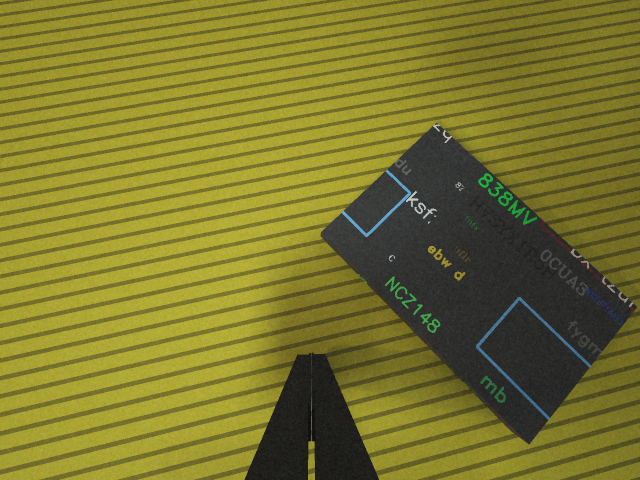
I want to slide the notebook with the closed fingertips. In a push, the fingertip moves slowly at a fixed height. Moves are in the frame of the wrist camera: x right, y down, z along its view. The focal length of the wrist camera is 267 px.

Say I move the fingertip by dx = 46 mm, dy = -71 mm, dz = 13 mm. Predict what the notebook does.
It slides, and turns clockwise by about 25° (seen from above).

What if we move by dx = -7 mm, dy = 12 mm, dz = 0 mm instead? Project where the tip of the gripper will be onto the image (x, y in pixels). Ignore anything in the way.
(296, 392)

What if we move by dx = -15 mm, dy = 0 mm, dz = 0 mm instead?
(281, 366)
